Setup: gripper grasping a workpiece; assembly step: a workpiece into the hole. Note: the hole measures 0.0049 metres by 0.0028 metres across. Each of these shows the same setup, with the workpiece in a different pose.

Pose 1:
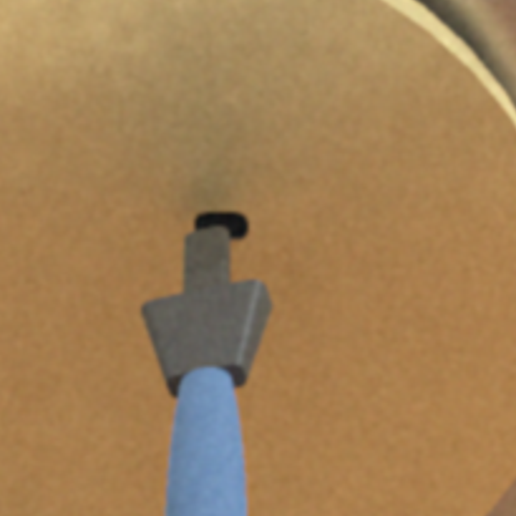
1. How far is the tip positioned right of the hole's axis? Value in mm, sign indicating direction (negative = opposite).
-1.3

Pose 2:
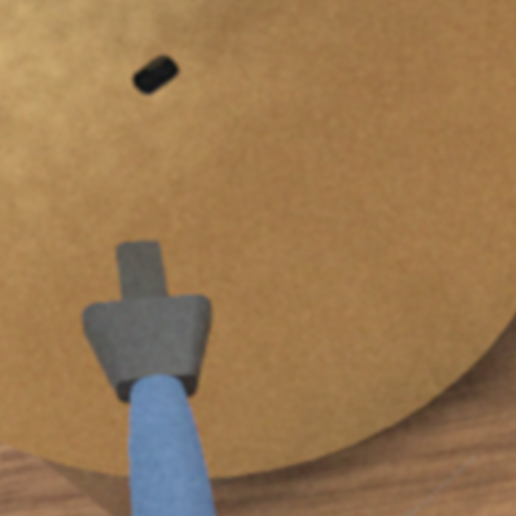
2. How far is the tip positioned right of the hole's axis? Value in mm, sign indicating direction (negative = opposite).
-1.7

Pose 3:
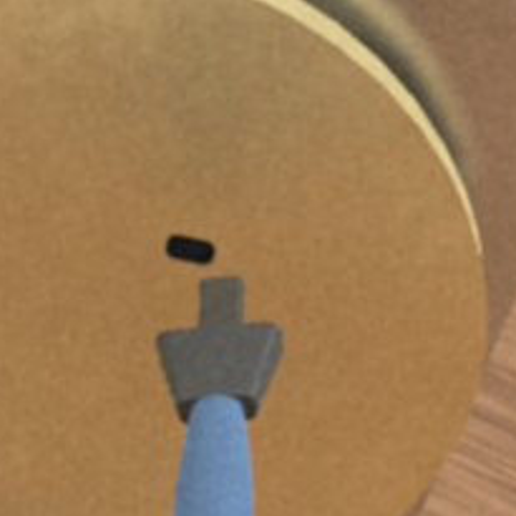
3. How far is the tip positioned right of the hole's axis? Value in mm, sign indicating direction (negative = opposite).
3.5
